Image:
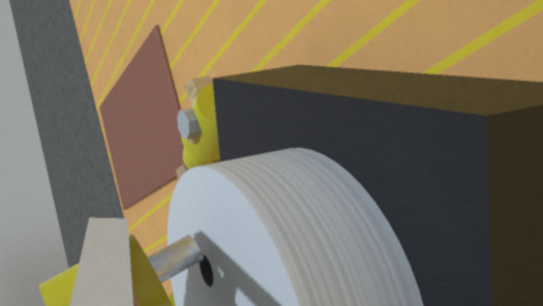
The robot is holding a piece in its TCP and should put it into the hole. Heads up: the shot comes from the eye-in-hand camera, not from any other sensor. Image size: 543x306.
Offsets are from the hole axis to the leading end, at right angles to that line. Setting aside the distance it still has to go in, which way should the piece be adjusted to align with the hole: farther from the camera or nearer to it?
Farther

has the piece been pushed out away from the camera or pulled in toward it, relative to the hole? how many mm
pulled in toward the camera, 7 mm

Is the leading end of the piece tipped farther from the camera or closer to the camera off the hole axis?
closer

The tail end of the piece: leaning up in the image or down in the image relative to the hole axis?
down

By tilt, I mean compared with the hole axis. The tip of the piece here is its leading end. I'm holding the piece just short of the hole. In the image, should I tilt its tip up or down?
Down

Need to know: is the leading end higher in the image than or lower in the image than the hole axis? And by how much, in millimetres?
6 mm higher

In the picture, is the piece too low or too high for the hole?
It's too high in the picture.

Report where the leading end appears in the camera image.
[196, 246]

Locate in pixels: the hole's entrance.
[206, 270]

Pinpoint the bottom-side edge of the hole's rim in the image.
[210, 286]

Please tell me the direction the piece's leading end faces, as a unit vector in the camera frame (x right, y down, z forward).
[0.88, -0.46, 0.11]

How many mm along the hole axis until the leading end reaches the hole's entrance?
4 mm

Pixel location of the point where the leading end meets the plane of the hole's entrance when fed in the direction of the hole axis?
[211, 243]

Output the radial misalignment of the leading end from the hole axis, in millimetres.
9
